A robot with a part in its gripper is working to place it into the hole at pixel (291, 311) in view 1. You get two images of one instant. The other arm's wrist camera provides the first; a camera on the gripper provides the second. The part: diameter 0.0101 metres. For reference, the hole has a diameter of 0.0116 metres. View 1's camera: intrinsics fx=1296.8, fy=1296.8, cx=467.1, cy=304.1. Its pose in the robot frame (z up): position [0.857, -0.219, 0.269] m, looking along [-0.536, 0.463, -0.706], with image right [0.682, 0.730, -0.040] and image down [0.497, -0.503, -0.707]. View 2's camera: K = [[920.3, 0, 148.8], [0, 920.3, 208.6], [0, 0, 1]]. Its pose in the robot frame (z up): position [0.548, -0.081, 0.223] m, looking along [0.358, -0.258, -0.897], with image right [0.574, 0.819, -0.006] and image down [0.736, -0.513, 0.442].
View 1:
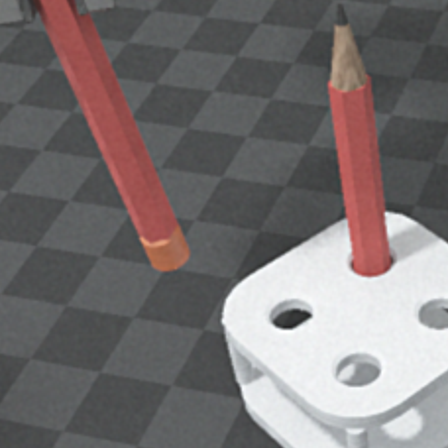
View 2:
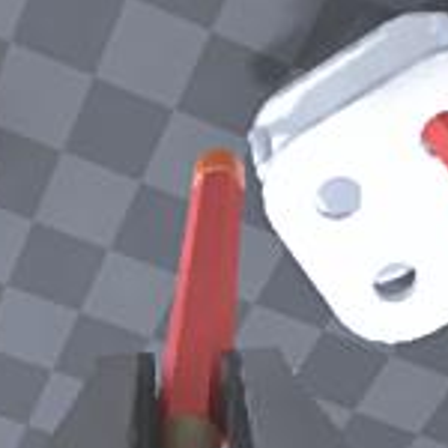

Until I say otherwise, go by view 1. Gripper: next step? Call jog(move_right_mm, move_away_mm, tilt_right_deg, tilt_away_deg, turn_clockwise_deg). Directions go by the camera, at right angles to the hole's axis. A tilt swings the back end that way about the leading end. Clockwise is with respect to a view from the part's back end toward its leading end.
jog(26.6, -16.7, 6, 0, 0)
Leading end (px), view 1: (171, 259)
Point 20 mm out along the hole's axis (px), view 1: (280, 254)
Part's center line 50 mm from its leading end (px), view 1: (104, 106)
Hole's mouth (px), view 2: (340, 200)
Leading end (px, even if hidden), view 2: (220, 168)
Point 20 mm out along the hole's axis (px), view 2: (357, 241)
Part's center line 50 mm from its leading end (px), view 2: (205, 293)
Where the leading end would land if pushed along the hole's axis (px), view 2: (216, 148)
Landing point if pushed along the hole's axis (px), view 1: (180, 291)

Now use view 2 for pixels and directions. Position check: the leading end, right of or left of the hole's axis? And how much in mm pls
Left, 23 mm

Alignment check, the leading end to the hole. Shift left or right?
Right
